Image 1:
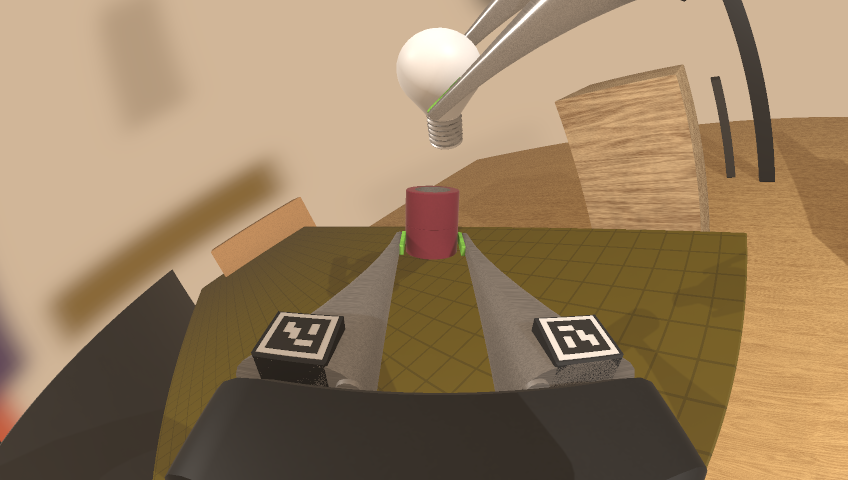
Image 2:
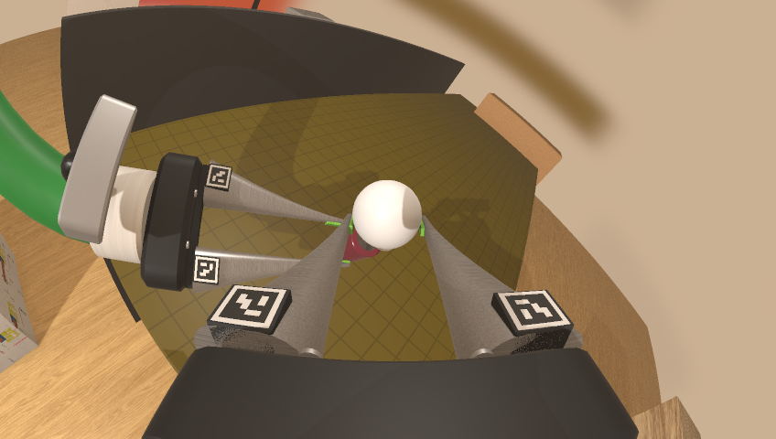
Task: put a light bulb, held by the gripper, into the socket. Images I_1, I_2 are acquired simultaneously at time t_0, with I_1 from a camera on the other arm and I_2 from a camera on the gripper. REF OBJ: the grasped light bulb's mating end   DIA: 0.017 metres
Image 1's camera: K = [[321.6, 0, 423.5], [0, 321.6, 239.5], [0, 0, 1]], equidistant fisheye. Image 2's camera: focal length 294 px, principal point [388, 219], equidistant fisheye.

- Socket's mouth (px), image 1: [432, 189]
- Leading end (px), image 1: [446, 140]
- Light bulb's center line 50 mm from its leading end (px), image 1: [436, 44]
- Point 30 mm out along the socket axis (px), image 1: [433, 131]
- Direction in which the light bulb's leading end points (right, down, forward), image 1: [0.11, 0.62, 0.78]
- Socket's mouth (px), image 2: [368, 238]
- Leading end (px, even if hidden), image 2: [385, 239]
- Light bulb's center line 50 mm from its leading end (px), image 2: [387, 204]
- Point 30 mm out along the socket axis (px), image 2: [392, 229]
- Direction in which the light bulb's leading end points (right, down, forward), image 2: [-0.04, 0.41, 0.91]
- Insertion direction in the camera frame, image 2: [-0.59, 0.25, 0.77]
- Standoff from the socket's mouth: 25.4 mm
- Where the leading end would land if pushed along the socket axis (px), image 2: [364, 246]
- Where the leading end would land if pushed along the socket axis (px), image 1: [445, 190]

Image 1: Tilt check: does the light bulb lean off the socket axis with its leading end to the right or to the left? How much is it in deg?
Right, 6 degrees

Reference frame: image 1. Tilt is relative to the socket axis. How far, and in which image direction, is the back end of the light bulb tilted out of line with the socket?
6° to the left

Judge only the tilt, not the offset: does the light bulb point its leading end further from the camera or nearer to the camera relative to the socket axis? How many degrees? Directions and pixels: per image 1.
Further, 34 degrees

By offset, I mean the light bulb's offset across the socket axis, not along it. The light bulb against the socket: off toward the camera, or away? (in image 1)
toward the camera

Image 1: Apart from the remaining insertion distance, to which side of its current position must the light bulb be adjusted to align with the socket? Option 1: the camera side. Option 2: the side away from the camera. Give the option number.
2
